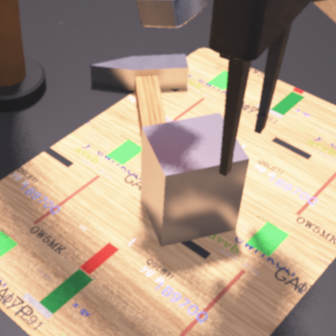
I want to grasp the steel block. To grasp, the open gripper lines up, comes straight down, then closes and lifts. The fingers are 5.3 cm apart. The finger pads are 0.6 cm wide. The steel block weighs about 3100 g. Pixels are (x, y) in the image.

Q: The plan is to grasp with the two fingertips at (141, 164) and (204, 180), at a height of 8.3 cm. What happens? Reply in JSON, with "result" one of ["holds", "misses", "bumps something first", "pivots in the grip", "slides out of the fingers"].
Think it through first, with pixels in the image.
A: Way in: clear.
The fingers overlap it by 0.5 cm from their tips.
They meet a corner or a slope.
That's too steep for friction to hold.
Answer: {"result": "slides out of the fingers"}
